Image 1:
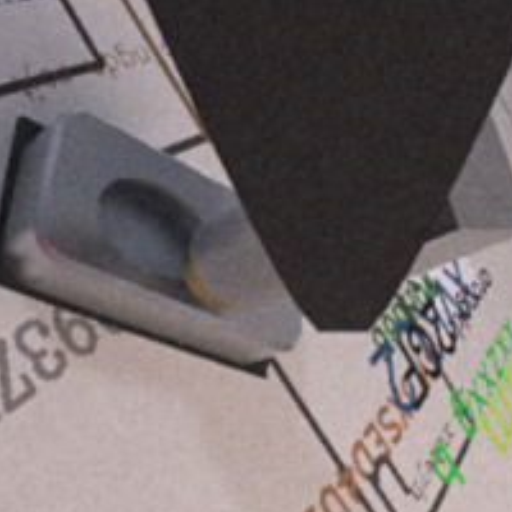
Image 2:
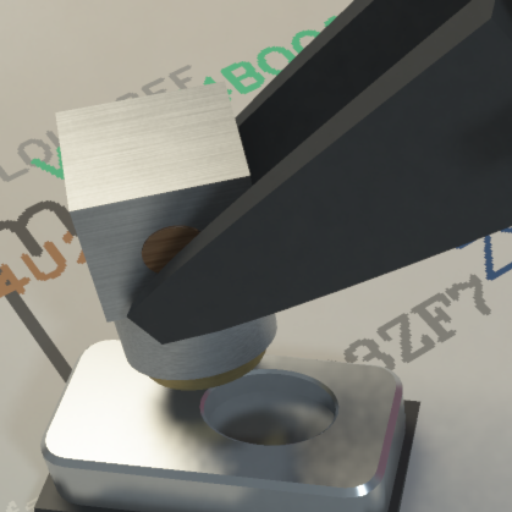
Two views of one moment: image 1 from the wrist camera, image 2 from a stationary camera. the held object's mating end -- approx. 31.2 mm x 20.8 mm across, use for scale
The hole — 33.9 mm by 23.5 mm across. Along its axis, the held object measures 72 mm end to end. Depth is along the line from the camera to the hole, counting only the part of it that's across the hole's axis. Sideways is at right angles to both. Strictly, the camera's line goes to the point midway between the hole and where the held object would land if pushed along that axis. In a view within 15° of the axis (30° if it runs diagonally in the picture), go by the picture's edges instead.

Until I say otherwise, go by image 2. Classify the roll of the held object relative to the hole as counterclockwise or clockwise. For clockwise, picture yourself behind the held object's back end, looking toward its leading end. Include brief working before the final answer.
Across its leading end, its midline runs from [149, 371] to [263, 346]
Matched to the hole, that would run from [151, 353] to [262, 364]
So it's rolled about 24° counterclockwise
So: Counterclockwise
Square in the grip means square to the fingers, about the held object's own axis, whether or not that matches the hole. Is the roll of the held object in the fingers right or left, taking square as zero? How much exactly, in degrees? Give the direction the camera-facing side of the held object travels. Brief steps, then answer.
Across its leading end, its midline runs from [149, 371] to [263, 346]
Square in the fingers, that would run from [151, 353] to [262, 364]
So it's rolled about 24° right
So: Right, 24°
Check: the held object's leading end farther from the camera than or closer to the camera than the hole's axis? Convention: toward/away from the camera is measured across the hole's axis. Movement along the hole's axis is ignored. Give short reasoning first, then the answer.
Image 2: leading end at [207, 358], hole at [269, 406]
Image 1: leading end at [226, 271], hole at [157, 228]
Let g be the gap along the axis, d the offset away from image 2's camera, and s the offset to the right in image 2
s ≈ -12.8 mm
In image 2 it looks 14.9 mm out along the axis: 0.65 g + 0.76 d + 0.02 s = 14.9
In image 1 it looks 9.7 mm out along the axis: 0.69 g - 0.27 d - 0.67 s = 9.7
Solving: g = 7.1 mm, d = 13.9 mm
So: Farther
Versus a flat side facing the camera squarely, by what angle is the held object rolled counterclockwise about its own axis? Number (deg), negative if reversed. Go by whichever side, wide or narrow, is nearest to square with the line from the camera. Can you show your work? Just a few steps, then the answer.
Across its leading end, its midline runs from [149, 371] to [263, 346]
Square to the camera, that would run from [149, 372] to [263, 344]
So it's rolled about 2° clockwise
So: -2
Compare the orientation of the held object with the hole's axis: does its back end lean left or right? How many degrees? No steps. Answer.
Left, 1°
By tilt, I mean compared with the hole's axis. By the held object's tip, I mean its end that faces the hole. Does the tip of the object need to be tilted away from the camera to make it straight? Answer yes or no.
no
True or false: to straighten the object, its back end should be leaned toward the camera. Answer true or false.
false
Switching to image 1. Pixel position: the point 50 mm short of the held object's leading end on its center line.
[387, 194]
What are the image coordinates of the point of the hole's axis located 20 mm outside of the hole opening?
[210, 198]
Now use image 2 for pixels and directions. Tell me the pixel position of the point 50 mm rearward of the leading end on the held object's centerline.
[169, 216]
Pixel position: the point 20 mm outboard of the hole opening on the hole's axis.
[259, 353]
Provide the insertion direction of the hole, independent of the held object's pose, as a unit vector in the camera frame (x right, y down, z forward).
[0.00, 0.66, 0.75]
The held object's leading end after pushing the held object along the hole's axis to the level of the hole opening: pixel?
[211, 376]
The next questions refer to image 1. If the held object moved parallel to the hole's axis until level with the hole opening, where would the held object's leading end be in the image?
[207, 279]
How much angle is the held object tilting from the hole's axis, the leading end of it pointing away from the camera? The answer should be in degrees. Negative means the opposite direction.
-1
